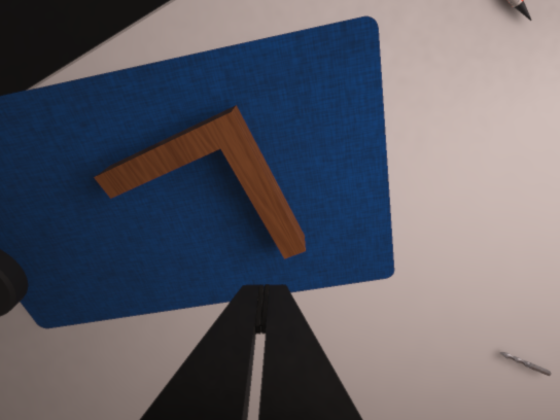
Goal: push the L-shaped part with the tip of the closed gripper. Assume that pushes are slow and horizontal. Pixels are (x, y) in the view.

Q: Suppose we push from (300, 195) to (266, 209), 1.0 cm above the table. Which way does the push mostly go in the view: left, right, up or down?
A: left

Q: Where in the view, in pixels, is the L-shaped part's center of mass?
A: (219, 174)

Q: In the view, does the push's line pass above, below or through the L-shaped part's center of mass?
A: Below it

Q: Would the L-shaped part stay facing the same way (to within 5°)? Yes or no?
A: No
